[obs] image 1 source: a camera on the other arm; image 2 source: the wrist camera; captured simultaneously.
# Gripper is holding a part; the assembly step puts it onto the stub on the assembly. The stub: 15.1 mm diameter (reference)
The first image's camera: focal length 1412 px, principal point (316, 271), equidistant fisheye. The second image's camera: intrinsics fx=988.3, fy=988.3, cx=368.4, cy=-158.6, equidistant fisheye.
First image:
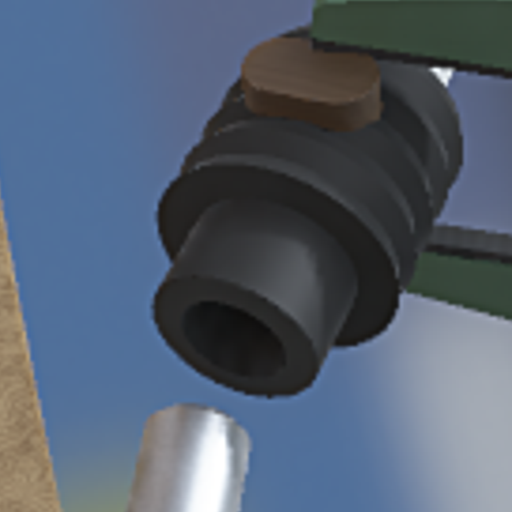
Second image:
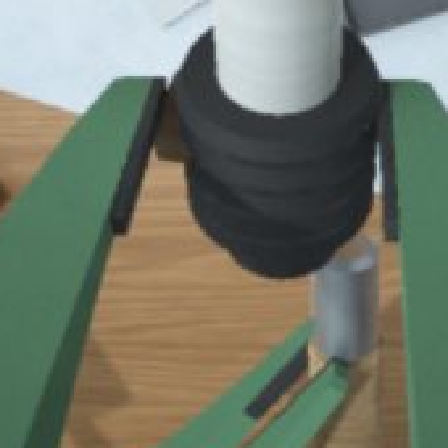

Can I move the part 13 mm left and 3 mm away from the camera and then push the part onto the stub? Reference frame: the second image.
Not yet. That move goes the wrong way. Tilt the part's rear end 14° away from the camera, pivoting on its leading end. Shift the part 13 mm right and 3 mm away from the camera. Then slide it straight on.
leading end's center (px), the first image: (232, 340)
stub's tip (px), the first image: (200, 424)
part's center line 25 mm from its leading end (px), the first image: (301, 213)
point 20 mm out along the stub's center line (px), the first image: (224, 309)
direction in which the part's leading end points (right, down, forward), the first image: [-0.36, 0.72, -0.60]
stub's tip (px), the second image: (345, 244)
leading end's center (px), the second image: (281, 233)
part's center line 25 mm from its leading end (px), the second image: (280, 156)
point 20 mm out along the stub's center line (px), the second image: (344, 170)
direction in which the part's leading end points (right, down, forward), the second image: [-0.05, 0.86, 0.51]
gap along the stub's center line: 6 mm
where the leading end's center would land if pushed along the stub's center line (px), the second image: (283, 254)
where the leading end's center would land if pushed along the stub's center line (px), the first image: (225, 378)
